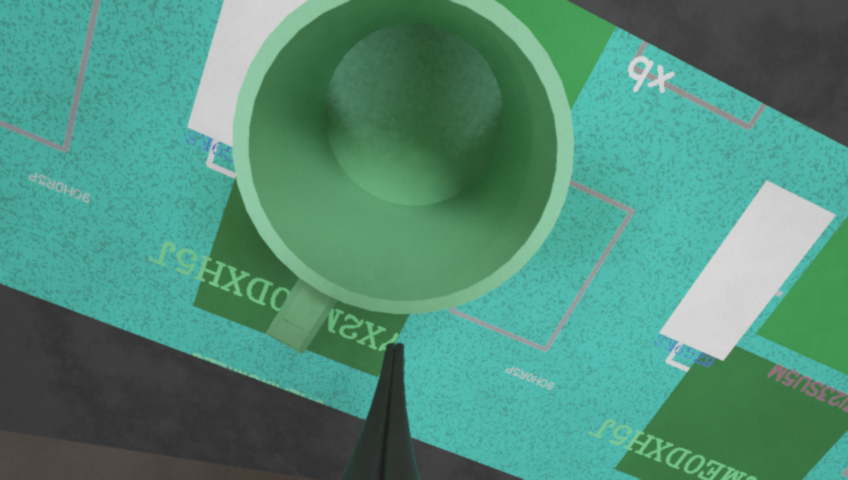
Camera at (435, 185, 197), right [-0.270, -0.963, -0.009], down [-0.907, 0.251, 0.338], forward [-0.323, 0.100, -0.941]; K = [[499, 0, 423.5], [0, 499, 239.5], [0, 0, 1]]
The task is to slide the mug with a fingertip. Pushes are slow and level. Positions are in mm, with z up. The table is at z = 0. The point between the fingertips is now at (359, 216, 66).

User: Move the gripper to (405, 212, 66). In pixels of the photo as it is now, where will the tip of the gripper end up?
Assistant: (360, 203)

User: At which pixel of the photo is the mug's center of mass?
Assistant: (400, 148)

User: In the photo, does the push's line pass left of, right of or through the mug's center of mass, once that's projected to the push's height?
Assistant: Left of it

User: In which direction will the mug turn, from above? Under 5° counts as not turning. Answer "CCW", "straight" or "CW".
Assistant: CW

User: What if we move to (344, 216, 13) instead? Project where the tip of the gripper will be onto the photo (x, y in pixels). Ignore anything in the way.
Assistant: (413, 308)

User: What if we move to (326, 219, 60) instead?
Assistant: (417, 420)

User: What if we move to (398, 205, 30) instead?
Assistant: (399, 187)

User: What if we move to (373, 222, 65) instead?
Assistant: (363, 310)
